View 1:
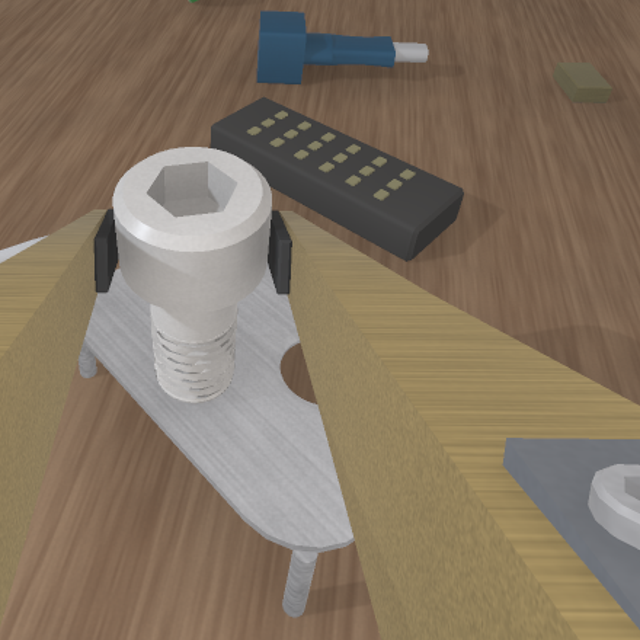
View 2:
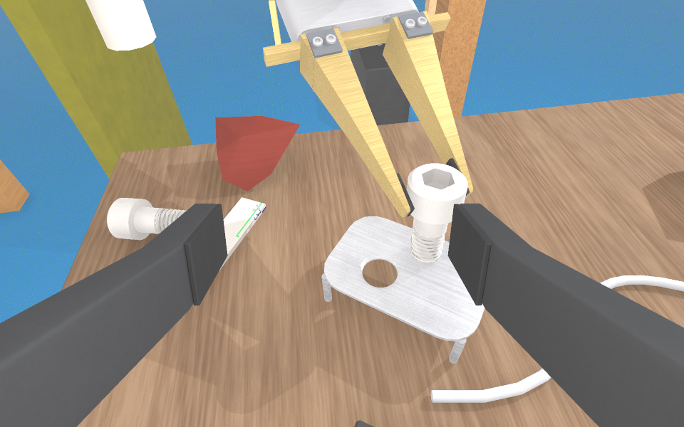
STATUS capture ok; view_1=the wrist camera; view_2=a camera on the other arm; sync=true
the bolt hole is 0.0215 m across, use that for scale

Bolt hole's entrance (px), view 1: (323, 367)
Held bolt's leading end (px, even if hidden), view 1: (194, 370)
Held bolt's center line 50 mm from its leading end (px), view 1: (192, 220)
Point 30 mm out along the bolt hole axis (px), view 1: (339, 281)
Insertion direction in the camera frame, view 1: [0.00, 0.79, 0.62]
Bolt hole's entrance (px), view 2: (379, 271)
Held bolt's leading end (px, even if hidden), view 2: (425, 251)
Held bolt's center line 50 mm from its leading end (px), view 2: (435, 190)
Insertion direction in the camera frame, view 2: [0.04, 0.69, 0.72]
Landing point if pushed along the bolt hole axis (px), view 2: (425, 252)
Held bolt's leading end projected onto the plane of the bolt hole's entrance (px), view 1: (194, 374)
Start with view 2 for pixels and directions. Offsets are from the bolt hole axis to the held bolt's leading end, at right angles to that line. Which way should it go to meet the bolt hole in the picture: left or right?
Left
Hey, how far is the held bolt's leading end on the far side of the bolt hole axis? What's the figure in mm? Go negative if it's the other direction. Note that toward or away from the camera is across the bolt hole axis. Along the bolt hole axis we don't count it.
19.6
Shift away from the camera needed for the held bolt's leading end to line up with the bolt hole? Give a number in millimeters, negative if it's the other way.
-19.6
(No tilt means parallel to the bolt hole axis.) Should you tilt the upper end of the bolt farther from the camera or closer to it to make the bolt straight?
closer
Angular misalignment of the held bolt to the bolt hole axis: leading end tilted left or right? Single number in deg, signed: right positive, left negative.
1
